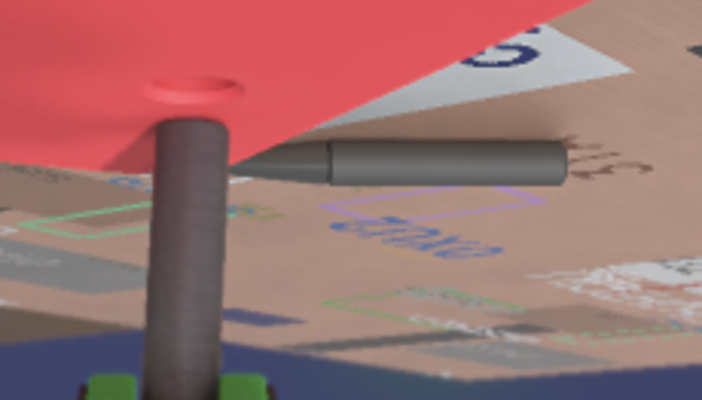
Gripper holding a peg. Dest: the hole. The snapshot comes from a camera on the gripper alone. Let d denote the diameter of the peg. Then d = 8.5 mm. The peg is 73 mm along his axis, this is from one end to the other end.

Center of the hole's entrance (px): (193, 90)
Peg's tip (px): (193, 126)
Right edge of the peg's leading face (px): (226, 127)
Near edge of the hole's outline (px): (193, 78)
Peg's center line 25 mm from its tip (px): (182, 350)
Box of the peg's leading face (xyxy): [159, 117, 226, 134]
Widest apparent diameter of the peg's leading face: 67 px
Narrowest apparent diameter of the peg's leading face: 16 px
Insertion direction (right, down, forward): [0.00, -0.96, 0.29]
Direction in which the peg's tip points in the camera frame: [0.05, -0.95, 0.29]
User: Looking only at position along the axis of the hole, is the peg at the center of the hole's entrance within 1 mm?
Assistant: Yes
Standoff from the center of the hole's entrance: 0 mm
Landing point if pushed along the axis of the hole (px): (193, 123)
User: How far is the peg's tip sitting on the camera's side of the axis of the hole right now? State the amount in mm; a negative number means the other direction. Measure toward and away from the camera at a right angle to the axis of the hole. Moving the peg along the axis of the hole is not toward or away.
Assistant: -14
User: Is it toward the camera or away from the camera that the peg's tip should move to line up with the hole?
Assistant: Toward
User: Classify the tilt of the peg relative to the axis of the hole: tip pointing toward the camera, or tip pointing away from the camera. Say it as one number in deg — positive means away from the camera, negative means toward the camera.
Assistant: 0.1
